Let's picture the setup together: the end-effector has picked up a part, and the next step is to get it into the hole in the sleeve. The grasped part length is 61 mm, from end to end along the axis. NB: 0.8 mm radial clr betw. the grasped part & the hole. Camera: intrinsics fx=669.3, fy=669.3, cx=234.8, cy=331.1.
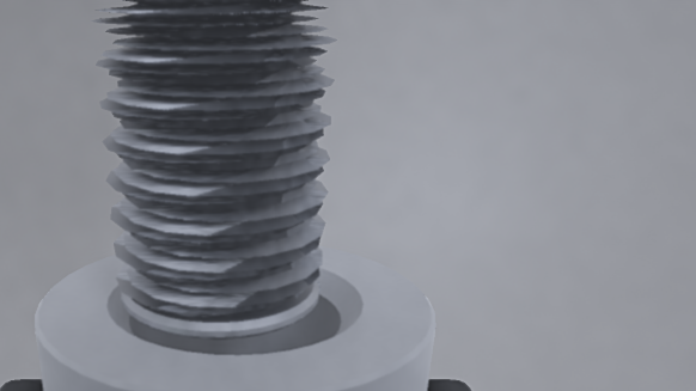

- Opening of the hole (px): [235, 296]
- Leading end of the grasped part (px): [220, 295]
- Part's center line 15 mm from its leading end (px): [217, 140]
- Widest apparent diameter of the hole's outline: 215 px
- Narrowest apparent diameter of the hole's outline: 83 px
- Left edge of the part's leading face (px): [128, 297]
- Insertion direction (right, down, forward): [0.00, 0.90, 0.43]
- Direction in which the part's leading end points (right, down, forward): [0.01, 0.89, 0.46]
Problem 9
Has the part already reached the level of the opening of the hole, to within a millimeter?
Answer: Yes
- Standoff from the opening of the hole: 0.8 mm
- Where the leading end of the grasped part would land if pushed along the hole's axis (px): [220, 303]
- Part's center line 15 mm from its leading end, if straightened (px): [218, 139]
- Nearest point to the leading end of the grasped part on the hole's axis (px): [235, 289]
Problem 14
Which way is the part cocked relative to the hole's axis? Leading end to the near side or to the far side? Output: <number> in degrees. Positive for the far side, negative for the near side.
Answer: +2.0
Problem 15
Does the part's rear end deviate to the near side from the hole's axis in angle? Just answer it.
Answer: Yes
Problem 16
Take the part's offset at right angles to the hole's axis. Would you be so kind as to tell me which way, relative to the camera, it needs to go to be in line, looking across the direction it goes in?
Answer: Away from the camera
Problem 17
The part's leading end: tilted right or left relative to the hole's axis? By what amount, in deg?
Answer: 0.4° right
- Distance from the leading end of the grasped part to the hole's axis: 2.3 mm
